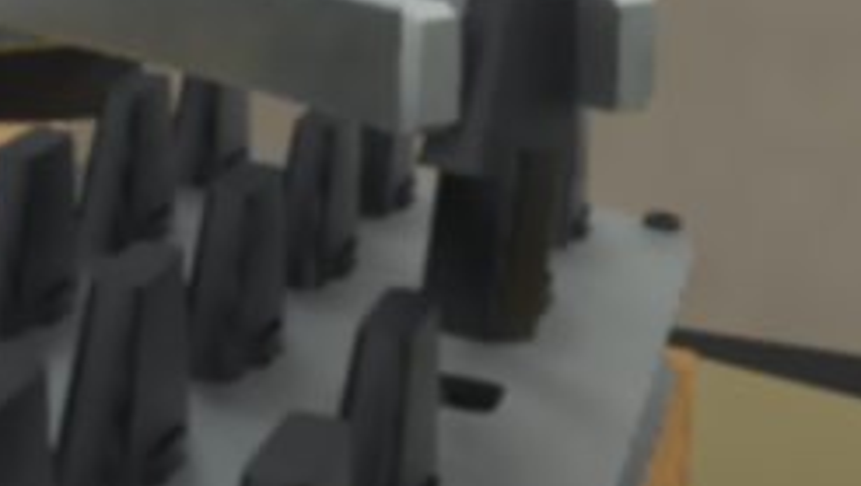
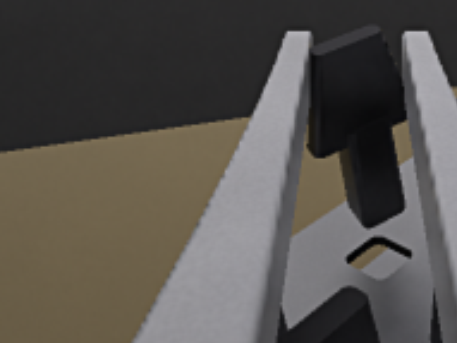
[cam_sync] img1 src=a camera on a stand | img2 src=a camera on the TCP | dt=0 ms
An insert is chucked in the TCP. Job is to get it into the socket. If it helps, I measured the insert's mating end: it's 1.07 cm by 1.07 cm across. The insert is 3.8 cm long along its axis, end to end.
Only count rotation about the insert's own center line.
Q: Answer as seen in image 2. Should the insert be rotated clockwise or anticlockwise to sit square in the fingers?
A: clockwise
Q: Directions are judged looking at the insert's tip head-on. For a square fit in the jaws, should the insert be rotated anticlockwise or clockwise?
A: anticlockwise
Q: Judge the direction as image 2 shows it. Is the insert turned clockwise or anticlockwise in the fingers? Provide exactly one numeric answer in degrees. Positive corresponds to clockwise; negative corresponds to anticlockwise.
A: -25
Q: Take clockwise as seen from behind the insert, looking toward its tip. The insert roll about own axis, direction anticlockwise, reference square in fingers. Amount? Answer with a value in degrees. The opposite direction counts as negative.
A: 25
